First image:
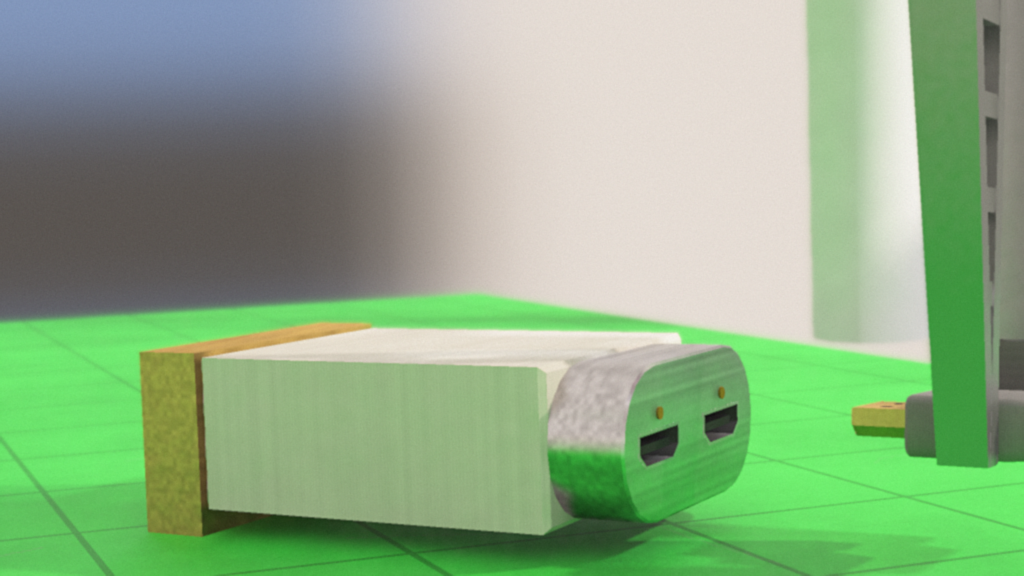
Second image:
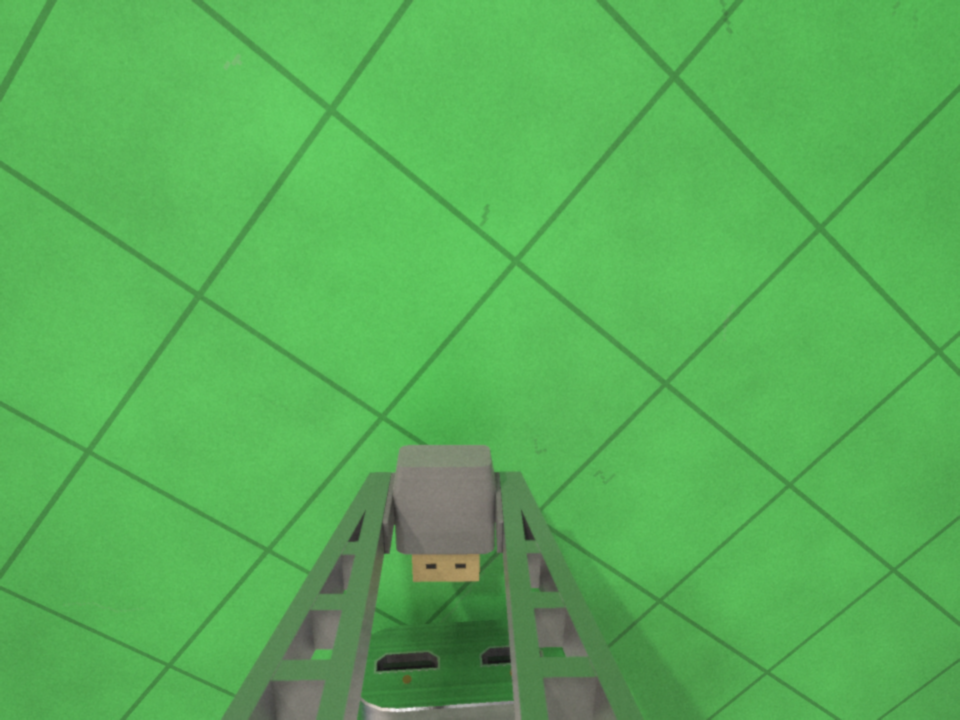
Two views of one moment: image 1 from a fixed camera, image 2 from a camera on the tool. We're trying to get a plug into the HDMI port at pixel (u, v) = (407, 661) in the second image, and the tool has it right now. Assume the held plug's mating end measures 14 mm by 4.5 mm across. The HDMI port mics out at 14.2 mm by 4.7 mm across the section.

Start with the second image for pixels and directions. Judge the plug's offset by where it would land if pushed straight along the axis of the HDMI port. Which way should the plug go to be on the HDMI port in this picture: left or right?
left
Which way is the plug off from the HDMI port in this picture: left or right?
right
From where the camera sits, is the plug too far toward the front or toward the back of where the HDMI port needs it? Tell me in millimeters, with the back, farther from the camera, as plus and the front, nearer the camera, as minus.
-3 mm
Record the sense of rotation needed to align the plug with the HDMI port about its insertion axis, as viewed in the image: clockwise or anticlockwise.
anticlockwise
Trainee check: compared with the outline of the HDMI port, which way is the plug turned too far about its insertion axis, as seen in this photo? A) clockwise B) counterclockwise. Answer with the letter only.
A
